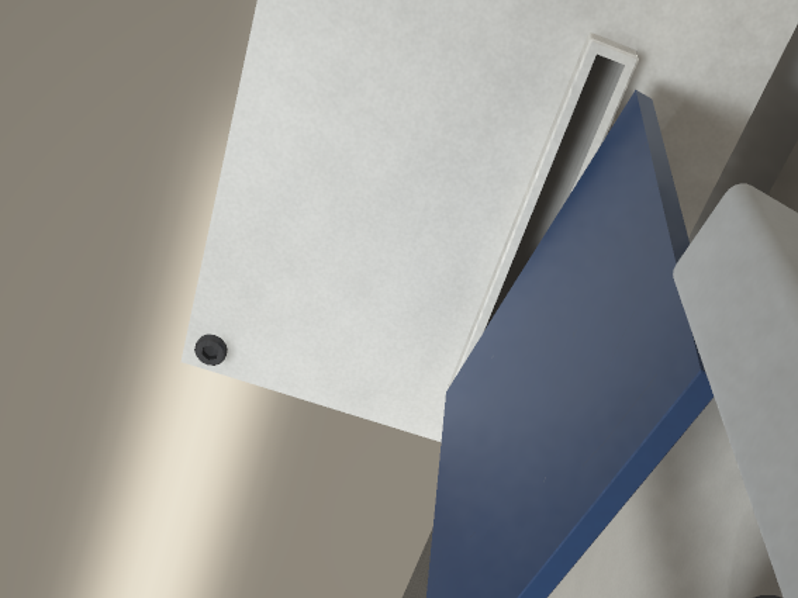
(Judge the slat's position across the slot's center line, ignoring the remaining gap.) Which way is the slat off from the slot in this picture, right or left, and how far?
Right, 0.9 mm
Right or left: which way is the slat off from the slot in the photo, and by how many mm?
Right, 0.9 mm
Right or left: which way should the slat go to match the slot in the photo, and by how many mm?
Left, 0.9 mm
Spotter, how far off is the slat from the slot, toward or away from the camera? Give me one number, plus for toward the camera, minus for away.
-1.0 mm
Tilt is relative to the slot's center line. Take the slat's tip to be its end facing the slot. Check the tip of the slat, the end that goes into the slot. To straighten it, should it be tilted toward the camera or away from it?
Away from it
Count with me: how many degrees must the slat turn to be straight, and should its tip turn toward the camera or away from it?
2.1 degrees, away from the camera.
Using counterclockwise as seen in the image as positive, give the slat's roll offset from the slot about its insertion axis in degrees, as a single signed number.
-8.7
